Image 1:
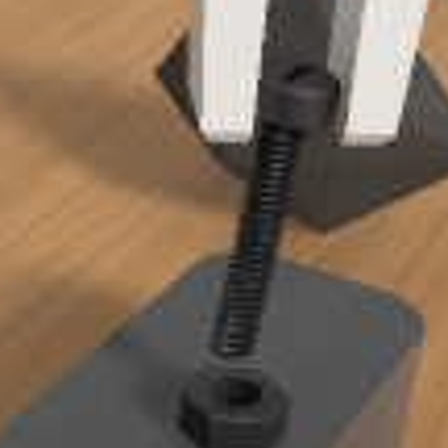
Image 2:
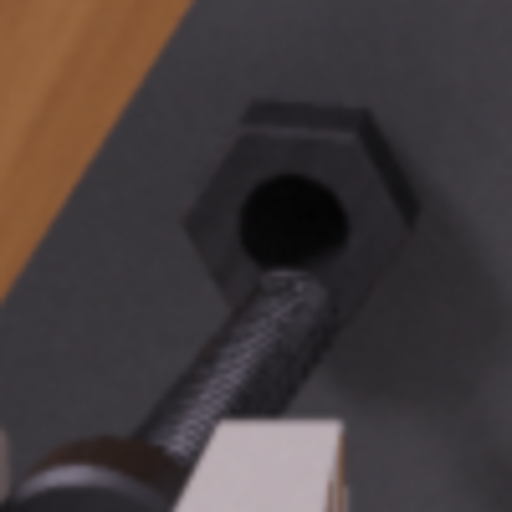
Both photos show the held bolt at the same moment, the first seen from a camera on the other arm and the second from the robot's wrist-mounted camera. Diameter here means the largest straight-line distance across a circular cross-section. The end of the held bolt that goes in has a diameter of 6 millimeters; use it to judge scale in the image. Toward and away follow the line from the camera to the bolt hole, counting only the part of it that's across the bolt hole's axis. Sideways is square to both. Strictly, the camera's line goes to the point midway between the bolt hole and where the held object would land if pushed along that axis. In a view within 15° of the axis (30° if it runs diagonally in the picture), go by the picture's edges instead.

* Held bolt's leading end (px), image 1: (231, 350)
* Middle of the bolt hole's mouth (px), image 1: (236, 391)
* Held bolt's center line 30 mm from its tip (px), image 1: (279, 144)
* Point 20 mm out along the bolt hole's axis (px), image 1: (252, 258)
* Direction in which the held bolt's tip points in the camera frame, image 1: [-0.13, 0.87, 0.48]
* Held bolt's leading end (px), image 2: (295, 312)
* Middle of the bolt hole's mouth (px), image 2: (293, 227)
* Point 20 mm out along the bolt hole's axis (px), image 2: (239, 335)
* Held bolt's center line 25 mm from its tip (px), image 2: (175, 468)
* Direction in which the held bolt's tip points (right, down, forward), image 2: [0.11, -0.34, 0.93]
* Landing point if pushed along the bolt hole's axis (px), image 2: (304, 293)
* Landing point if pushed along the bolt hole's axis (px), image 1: (228, 373)

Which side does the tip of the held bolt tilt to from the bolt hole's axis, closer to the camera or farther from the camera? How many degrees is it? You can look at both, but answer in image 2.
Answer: Closer, 3°

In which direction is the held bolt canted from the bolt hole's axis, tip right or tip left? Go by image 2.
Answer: Right

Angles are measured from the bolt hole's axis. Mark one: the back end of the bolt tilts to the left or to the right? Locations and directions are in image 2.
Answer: left

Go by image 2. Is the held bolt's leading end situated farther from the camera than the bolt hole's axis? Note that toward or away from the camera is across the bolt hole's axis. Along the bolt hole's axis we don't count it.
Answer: Yes

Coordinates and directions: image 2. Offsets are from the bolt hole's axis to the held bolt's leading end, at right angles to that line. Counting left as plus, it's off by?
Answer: -2.3 mm

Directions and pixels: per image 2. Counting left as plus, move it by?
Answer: 2.3 mm

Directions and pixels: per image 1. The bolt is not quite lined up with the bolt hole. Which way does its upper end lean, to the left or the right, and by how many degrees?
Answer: To the right, 6°

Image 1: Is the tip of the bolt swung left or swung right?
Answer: It's swung left.
